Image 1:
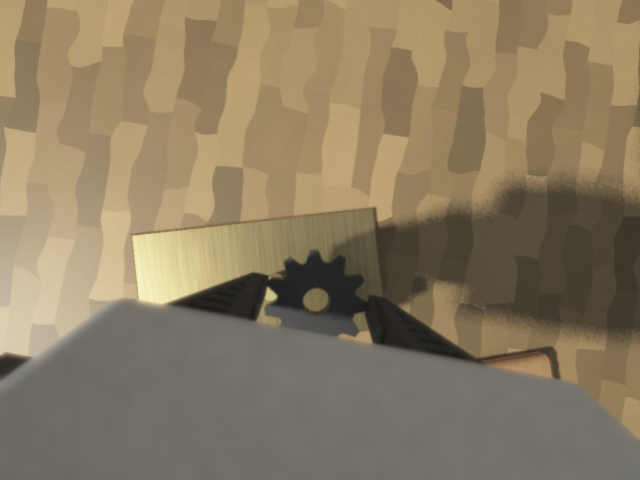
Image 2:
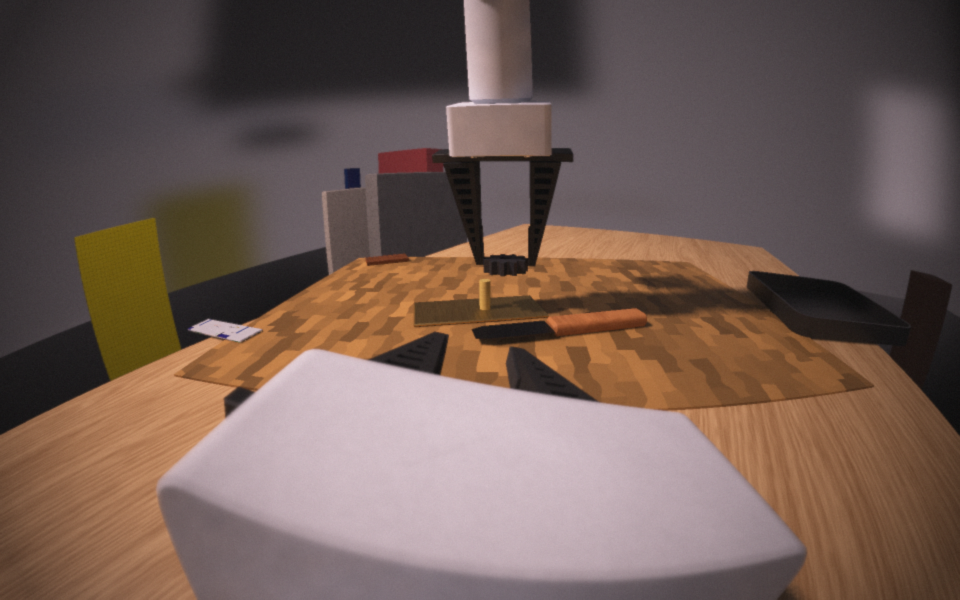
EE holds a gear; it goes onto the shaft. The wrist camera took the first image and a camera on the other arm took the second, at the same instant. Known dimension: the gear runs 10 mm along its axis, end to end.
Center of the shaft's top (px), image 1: [271, 288]
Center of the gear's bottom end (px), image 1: [315, 298]
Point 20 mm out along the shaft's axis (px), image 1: [267, 295]
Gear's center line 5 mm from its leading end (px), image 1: [316, 300]
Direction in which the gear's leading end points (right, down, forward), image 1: [-0.05, 0.02, 1.00]
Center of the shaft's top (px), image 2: [484, 280]
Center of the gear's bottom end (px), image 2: [505, 271]
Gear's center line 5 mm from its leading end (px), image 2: [505, 264]
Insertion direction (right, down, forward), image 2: [0.01, 0.95, 0.31]
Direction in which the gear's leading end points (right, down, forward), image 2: [0.01, 0.95, 0.31]
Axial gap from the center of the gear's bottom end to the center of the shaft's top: 7 mm
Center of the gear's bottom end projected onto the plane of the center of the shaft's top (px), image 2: [505, 280]
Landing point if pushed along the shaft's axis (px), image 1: [314, 295]
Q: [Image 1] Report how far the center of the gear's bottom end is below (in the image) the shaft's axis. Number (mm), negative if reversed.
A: 3
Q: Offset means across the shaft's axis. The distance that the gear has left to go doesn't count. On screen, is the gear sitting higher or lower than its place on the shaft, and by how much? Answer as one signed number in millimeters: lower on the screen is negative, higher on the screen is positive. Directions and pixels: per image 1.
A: -3 mm
